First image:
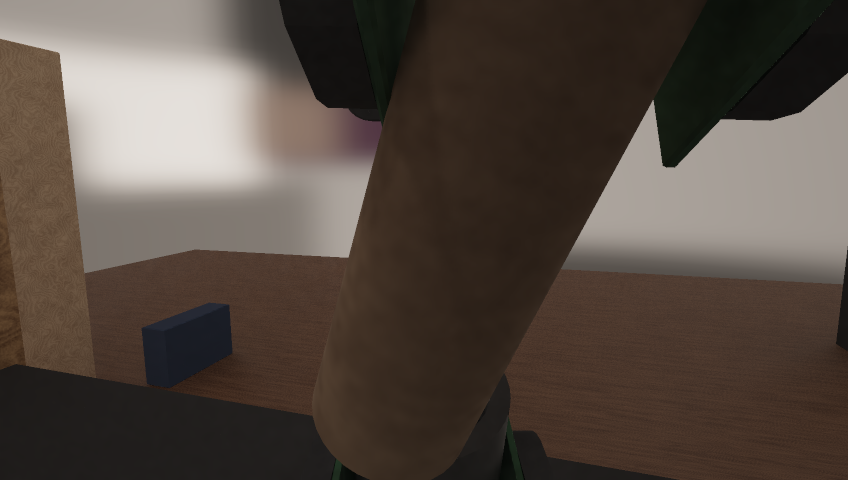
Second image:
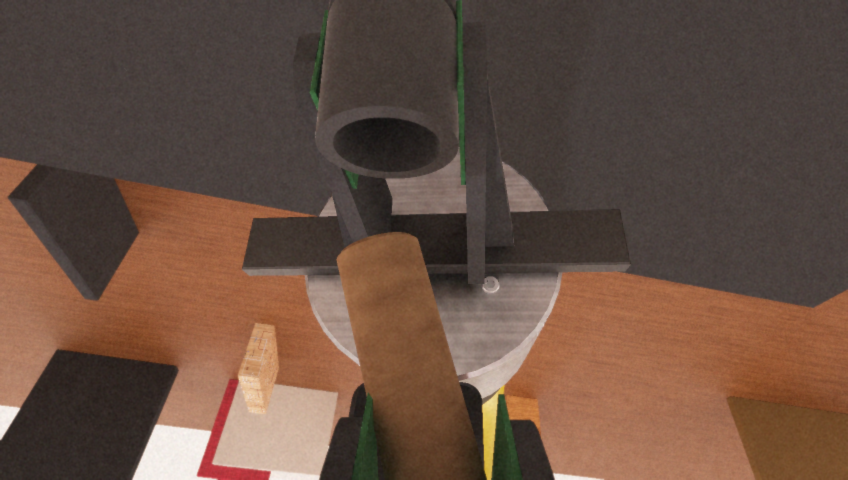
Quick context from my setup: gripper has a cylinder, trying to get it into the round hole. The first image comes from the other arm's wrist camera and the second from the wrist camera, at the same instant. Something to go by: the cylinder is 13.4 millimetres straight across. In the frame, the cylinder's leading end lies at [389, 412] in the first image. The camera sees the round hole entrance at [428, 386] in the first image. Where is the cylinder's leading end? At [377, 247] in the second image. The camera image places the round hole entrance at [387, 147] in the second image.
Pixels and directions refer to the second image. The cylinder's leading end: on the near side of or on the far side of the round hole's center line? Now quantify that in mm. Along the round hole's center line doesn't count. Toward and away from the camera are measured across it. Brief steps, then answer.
The second image: tip at [377, 247], round hole at [387, 147]
The first image: tip at [389, 412], round hole at [428, 386]
Let g be the gap along the axis, d the offset away from the second image's camera, and s the offset to the right in the second image
s ≈ -0.9 mm
In the second image it looks 15.9 mm out along the axis: 0.87 g + 0.49 d = 15.9
In the first image it looks -2.2 mm out along the axis: 0.68 g - 0.72 d - 0.13 s = -2.2
Solving: g = 10.7 mm, d = 13.4 mm
Answer: 13.4 mm to the far side
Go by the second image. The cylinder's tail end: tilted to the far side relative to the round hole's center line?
no
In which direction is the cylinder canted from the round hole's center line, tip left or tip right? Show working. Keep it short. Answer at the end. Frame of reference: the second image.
Tip at [377, 247]
30 mm back along its center line: [427, 445]
If it were straight, that would be at [367, 453]
The difference has a component of 59.8 px right
At about 7.17 px/mm, that's 59.8 / 7.17 = 8.3 mm
Its tail end leans asin(8.3 / 30) = 16° that way, so its tip points left
Answer: left
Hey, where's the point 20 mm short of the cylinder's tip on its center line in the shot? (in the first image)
[468, 212]
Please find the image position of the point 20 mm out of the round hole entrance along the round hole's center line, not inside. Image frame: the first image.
[431, 244]
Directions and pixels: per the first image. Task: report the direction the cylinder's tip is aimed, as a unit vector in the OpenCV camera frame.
[-0.29, 0.84, 0.47]
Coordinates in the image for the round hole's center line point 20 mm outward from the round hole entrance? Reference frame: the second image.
[381, 287]
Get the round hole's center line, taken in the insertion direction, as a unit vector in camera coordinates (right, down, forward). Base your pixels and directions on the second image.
[0.01, -0.95, 0.32]
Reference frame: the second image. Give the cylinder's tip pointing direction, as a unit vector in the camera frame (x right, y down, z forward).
[-0.27, -0.91, 0.32]
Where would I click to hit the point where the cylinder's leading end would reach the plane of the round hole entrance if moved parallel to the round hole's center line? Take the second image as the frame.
[379, 186]
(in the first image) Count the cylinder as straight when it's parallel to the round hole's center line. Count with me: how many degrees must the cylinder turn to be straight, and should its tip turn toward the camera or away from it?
2 degrees, toward the camera.
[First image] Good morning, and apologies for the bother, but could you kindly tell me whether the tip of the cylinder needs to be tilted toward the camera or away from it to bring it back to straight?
Toward
